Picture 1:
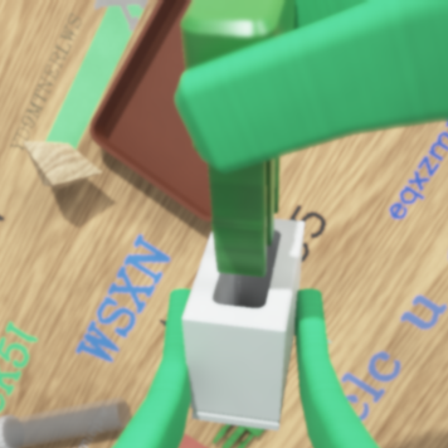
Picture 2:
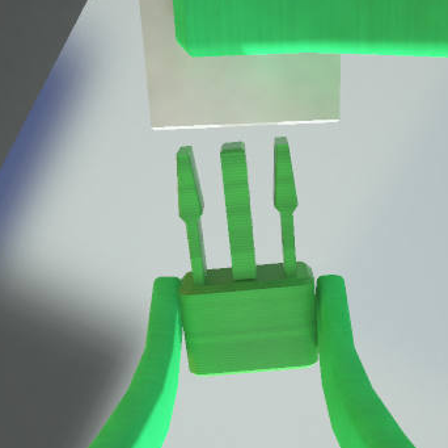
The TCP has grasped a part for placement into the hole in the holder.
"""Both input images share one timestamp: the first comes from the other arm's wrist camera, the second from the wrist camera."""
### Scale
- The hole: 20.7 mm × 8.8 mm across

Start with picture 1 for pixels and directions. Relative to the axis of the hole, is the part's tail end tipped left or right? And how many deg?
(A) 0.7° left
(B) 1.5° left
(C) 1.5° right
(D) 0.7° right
B

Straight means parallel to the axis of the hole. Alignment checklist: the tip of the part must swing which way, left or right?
left

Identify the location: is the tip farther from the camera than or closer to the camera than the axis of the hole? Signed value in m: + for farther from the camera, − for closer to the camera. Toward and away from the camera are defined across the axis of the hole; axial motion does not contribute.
0.0023

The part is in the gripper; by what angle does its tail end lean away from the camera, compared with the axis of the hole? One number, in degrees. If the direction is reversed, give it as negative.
-2.7

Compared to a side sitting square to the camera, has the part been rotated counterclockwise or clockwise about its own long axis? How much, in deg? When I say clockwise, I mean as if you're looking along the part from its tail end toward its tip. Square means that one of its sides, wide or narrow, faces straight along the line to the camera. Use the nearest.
10.4° clockwise

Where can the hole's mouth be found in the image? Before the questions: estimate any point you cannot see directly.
(248, 264)

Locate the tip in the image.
(249, 238)

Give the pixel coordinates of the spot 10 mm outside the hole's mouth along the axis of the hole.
(248, 214)

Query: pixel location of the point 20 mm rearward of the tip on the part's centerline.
(246, 128)

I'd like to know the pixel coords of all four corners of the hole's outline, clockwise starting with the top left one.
(233, 225), (282, 230), (265, 310), (209, 303)

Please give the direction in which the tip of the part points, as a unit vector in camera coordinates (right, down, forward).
[0.03, 0.66, 0.75]

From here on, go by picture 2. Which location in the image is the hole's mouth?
(245, 120)

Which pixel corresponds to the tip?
(232, 145)

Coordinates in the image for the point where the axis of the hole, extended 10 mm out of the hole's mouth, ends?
(248, 183)

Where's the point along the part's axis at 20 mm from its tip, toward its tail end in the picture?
(244, 263)

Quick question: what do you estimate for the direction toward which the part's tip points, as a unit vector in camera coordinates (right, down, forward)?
[-0.09, -0.90, -0.42]

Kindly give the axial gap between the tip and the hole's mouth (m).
0.0038

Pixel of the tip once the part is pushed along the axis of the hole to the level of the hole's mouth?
(231, 120)

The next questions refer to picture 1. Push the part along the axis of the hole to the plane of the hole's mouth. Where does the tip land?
(249, 256)
